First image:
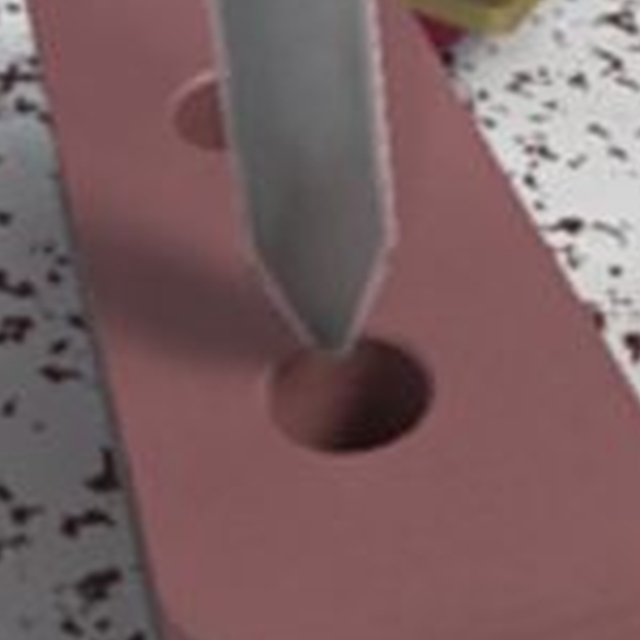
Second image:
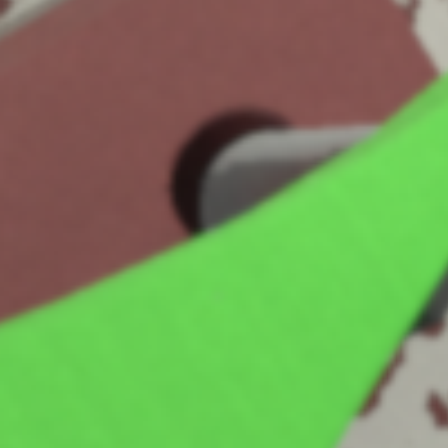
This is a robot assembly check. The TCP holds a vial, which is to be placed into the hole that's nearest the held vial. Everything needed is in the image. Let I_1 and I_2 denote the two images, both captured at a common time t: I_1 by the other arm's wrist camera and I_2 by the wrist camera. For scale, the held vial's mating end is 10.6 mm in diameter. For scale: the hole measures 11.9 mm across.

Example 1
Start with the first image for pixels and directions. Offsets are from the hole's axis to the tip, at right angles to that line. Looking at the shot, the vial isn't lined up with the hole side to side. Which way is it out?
Left
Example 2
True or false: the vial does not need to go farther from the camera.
True
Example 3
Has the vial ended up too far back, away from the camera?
Yes
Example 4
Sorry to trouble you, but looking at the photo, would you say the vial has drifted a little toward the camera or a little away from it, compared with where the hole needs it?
away
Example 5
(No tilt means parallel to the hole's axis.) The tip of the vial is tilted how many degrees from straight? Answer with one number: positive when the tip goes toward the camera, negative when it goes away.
+3°
